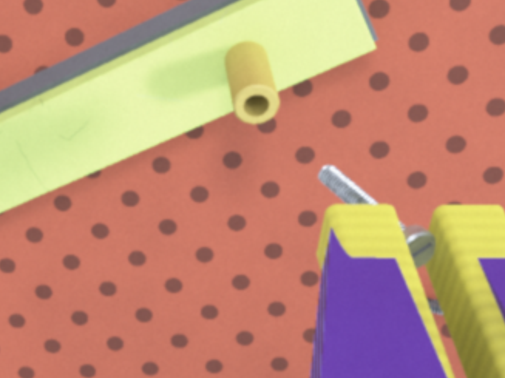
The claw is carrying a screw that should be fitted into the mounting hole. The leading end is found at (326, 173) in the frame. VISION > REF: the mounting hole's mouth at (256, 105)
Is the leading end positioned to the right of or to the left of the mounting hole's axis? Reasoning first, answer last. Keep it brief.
Leading end at (326, 173), mounting hole at (256, 105)
Gap along the axis ≈ 22.7 mm
Pushed straight in, it lands at (302, 93)
Its miss has a component of 48.1 px right
Scale that way ≈ 6.22 px/mm
Offset = 48.1 / 6.22 = 7.7 mm
Final answer: right
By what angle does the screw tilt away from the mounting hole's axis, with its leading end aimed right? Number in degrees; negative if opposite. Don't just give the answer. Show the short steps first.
Leading end at (326, 173)
20 mm back along its center line: (405, 241)
If it were straight, that would be at (352, 260)
The difference has a component of 56.7 px right
At about 7.88 px/mm, that's 56.7 / 7.88 = 7.2 mm
Its back end leans asin(7.2 / 20) = 21° that way, so its leading end points left
Final answer: -21
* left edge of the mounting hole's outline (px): (243, 109)
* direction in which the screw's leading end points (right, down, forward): [-0.31, -0.47, 0.83]
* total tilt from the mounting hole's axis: 21°
